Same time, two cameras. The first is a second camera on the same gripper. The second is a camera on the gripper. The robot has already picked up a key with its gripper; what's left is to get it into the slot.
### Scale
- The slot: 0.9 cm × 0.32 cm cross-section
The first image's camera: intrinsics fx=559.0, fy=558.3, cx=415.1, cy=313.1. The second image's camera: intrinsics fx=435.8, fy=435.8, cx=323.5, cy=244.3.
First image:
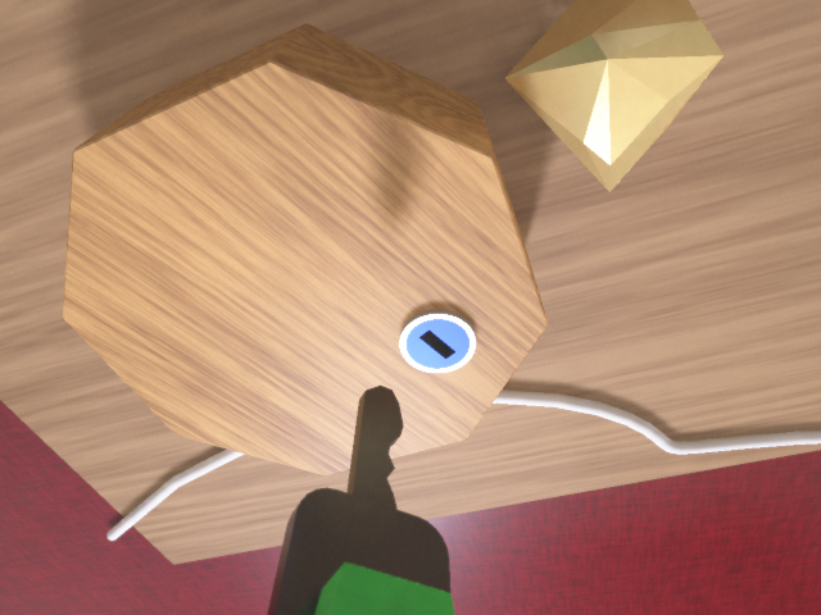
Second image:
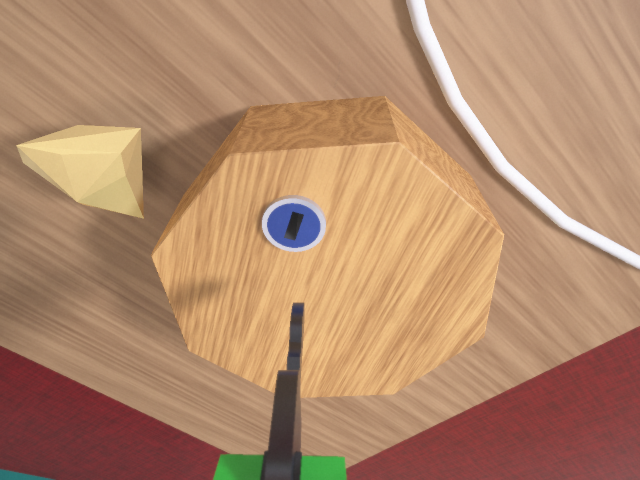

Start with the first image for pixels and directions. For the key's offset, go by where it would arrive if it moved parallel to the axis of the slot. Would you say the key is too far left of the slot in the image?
Yes
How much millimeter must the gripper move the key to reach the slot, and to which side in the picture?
11.2 mm to the right
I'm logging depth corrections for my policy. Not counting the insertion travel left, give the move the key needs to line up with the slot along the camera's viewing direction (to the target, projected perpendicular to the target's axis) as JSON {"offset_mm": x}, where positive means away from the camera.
{"offset_mm": 3.2}
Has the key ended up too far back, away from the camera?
No
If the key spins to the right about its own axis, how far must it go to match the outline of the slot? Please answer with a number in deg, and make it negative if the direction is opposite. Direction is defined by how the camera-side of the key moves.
+17
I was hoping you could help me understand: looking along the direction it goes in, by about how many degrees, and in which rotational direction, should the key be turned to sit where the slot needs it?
17° clockwise
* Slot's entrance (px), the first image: (437, 344)
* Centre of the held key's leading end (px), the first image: (383, 391)
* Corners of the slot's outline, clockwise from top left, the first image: (418, 337), (429, 329), (456, 351), (445, 359)
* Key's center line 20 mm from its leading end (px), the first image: (376, 476)
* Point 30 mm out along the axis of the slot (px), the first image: (440, 448)
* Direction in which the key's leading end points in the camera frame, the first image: [0.01, -0.59, 0.81]
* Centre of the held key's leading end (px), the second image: (298, 306)
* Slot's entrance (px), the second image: (293, 226)
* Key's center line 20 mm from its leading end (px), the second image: (293, 371)
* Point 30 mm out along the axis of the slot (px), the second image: (284, 303)
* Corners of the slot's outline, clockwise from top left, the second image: (292, 211), (304, 214), (295, 240), (283, 237)
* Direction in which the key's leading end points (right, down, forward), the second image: [0.01, -0.59, 0.81]
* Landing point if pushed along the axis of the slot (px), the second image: (302, 259)
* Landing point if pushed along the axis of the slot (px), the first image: (388, 332)
